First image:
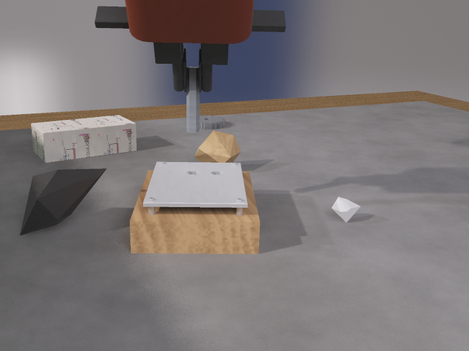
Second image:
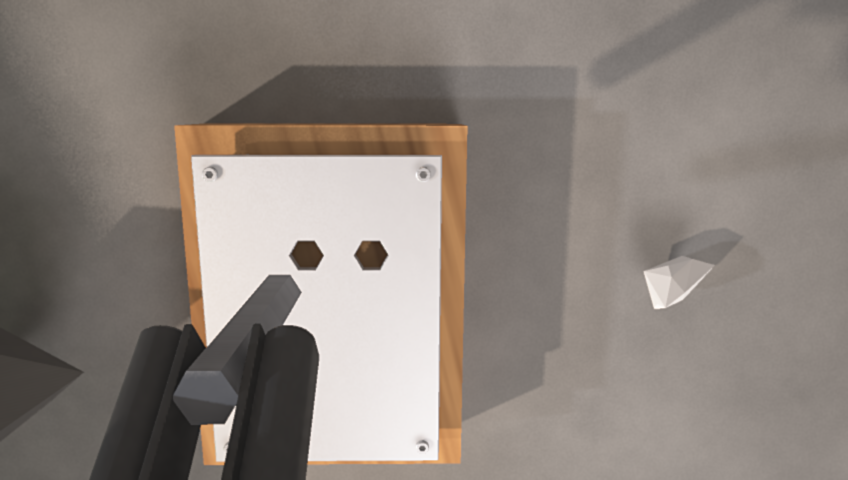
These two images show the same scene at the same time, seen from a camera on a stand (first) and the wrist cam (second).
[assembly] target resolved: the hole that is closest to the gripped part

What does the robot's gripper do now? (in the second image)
It's lined up and straight, so slide it straight in.

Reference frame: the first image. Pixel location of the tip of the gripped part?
(192, 131)

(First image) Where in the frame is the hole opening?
(192, 172)

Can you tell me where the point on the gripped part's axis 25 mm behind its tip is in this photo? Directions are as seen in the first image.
(192, 100)

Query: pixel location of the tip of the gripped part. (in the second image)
(280, 292)

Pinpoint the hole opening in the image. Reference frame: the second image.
(306, 255)

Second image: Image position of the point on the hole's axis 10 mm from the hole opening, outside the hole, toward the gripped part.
(300, 264)

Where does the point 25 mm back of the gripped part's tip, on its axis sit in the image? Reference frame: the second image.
(252, 331)

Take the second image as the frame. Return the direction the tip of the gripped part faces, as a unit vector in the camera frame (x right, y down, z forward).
[-0.01, -0.21, 0.98]

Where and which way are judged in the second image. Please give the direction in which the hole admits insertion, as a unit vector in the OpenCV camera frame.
[-0.01, -0.21, 0.98]

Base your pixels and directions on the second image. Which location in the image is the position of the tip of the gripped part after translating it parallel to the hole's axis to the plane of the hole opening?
(306, 255)

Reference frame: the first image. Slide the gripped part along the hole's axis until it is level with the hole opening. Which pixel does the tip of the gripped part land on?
(192, 172)

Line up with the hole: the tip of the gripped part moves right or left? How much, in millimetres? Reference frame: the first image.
0.0 mm

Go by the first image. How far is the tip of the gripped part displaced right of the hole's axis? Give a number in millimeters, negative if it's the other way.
0.0
